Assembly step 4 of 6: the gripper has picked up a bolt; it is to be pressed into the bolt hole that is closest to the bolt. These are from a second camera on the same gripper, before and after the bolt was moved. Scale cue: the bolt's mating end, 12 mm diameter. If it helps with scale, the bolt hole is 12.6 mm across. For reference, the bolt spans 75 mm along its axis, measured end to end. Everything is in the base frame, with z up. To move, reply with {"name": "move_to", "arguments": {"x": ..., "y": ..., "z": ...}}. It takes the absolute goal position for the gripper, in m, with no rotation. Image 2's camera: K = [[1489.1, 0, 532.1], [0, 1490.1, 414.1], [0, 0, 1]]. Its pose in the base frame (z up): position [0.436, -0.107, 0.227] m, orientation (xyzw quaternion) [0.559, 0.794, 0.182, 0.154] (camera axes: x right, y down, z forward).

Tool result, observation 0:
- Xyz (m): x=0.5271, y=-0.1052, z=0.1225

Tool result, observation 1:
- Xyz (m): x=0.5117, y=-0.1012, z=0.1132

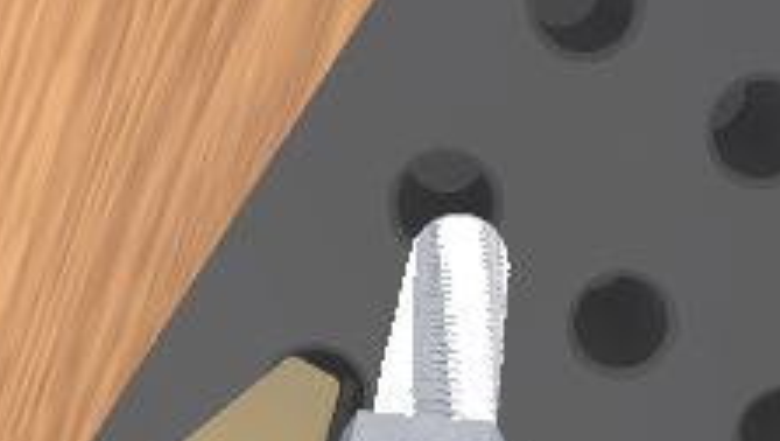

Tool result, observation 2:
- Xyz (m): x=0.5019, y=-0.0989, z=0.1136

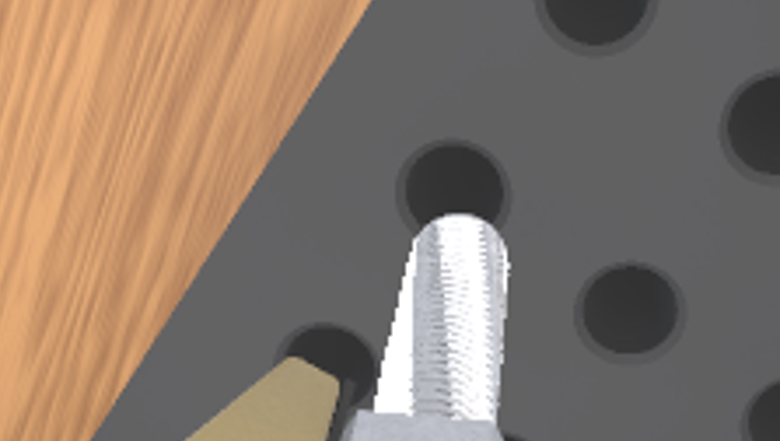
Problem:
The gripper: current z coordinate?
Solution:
0.1136
